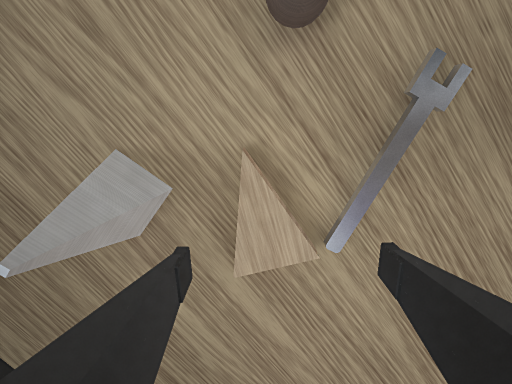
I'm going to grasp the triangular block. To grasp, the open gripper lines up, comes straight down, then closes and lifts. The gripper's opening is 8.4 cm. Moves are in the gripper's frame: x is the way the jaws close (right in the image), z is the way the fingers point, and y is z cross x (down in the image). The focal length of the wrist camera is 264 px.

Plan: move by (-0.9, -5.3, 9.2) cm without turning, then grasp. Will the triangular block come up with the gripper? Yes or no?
No

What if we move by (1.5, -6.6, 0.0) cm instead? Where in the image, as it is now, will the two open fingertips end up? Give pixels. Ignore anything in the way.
(214, 108) and (437, 101)
